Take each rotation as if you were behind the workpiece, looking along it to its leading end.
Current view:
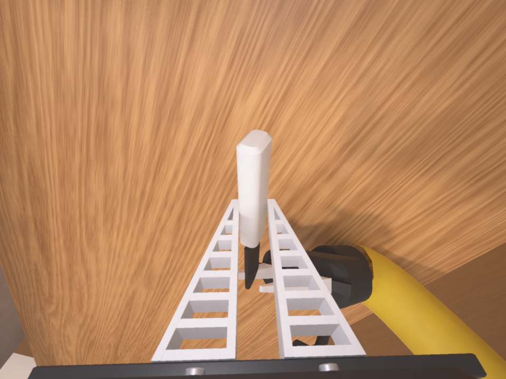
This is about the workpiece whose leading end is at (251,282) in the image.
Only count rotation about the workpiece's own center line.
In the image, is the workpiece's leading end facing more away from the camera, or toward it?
Away

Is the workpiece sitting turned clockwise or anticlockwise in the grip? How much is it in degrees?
Clockwise, 26.3°
